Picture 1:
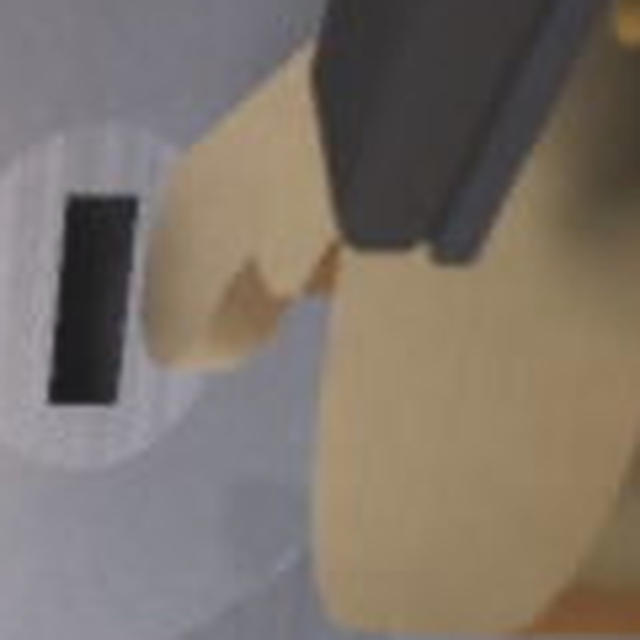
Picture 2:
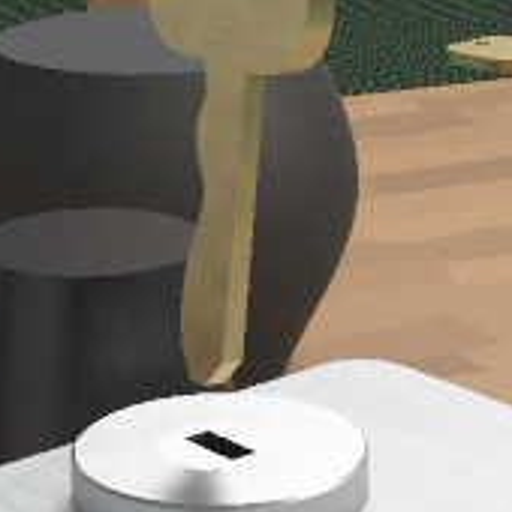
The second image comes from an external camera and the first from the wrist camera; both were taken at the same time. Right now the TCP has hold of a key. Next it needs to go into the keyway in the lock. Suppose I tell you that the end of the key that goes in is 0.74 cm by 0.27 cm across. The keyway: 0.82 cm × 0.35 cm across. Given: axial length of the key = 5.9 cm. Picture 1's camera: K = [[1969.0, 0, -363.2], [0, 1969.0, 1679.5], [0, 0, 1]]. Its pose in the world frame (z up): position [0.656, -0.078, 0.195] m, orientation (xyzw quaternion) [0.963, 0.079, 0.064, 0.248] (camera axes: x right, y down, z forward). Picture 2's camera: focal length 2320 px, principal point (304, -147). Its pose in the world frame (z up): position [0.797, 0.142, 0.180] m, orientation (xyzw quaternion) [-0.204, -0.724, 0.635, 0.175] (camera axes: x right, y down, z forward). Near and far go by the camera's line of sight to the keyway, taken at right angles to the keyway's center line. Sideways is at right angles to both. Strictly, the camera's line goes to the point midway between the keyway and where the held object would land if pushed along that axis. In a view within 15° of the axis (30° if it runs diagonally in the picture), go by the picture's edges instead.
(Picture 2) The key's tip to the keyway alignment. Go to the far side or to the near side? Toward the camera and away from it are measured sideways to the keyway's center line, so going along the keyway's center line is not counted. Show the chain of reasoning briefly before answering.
Picture 2: tip at (207, 381), keyway at (219, 445)
Picture 1: tip at (173, 286), keyway at (92, 302)
Let g be the gap along the axis, d the offset away from picture 2's camera, and s the offset to the right in picture 2
s ≈ -1.2 mm
In picture 2 it looks 6.6 mm out along the axis: 0.93 g + 0.37 d = 6.6
In picture 1 it looks 3.4 mm out along the axis: 0.29 g - 0.82 d - 0.49 s = 3.4
Solving: g = 7.4 mm, d = -0.8 mm
Answer: far side

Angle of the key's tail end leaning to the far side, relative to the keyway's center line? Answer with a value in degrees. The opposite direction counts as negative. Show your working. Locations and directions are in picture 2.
If it were straight, the key would be seen about 70° from end-on
It's seen about 73° from end-on
Its tail end leans 73 - 70 = 3° to the far side, so its tip points to the near side
Answer: 3

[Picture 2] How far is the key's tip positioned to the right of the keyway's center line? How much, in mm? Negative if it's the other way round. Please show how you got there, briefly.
Tip at (207, 381), keyway at (219, 445)
Gap along the axis ≈ 7.4 mm
Pushed straight in, it lands at (208, 448)
Its miss has a component of 11.7 px left
Scale that way ≈ 9.57 px/mm
Offset = 11.7 / 9.57 = 1.2 mm
Answer: -1.2

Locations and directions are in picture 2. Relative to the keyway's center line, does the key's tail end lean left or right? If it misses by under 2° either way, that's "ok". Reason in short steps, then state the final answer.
Tip at (207, 381)
30 mm back along its center line: (230, 97)
If it were straight, that would be at (204, 100)
The difference has a component of 25.9 px right
At about 9.75 px/mm, that's 25.9 / 9.75 = 2.7 mm
Its tail end leans asin(2.7 / 30) = 5° that way, so its tip points left
Answer: right
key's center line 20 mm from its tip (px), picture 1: (296, 208)
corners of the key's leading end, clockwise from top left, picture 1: (145, 255), (207, 255), (200, 317), (139, 316)
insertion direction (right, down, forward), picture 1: [-0.08, -0.49, 0.87]
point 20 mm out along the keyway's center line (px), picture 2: (217, 262)
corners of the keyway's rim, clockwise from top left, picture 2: (182, 438), (208, 430), (257, 452), (231, 461)
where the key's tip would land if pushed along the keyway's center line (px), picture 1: (122, 306)

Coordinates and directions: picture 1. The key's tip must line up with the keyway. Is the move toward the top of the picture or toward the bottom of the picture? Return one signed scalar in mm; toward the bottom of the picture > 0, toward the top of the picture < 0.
-0.6

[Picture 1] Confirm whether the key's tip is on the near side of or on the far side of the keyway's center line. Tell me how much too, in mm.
1.3 mm to the far side

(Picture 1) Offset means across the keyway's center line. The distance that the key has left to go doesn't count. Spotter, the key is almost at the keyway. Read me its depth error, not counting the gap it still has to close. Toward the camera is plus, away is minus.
-1.3 mm
